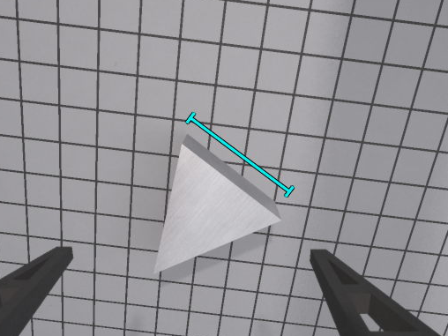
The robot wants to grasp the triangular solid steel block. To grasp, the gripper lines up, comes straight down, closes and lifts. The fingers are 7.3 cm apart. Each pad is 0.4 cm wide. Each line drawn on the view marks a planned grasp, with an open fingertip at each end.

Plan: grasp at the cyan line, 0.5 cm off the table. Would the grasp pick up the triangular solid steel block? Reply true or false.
false
